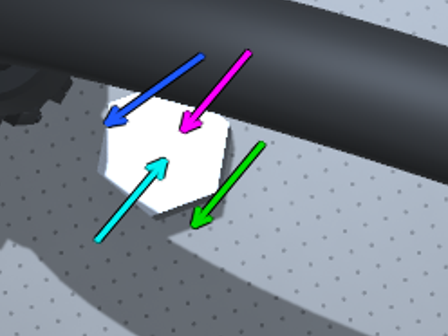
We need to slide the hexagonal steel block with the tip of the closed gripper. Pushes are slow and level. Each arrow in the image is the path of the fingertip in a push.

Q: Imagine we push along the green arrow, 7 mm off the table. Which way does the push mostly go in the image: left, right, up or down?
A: down

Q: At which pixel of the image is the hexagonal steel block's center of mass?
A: (166, 150)

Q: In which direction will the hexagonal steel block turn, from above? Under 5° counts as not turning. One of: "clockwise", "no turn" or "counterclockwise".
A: clockwise
